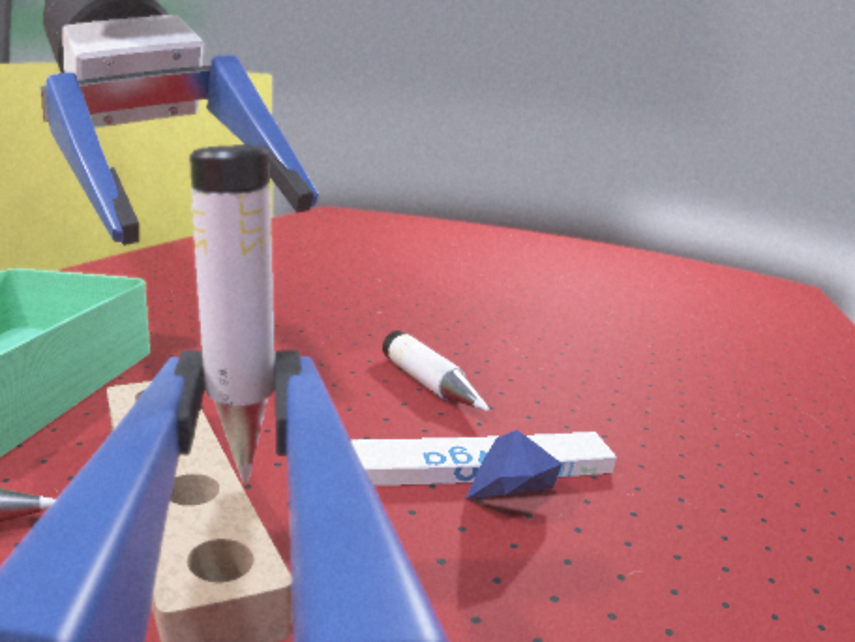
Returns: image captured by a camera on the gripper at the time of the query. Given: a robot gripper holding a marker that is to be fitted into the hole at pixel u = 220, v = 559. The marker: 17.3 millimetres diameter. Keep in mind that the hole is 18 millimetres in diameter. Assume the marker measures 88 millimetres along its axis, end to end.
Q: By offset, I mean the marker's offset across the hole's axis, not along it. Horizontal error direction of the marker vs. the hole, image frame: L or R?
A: R
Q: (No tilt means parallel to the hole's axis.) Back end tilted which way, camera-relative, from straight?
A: Toward the camera.
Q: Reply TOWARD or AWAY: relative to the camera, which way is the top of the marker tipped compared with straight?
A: TOWARD
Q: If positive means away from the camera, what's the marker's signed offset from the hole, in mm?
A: +14.2 mm
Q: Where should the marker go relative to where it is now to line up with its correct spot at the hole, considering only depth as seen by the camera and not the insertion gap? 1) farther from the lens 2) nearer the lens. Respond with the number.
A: 2
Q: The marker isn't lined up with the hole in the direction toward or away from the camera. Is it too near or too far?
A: Too far
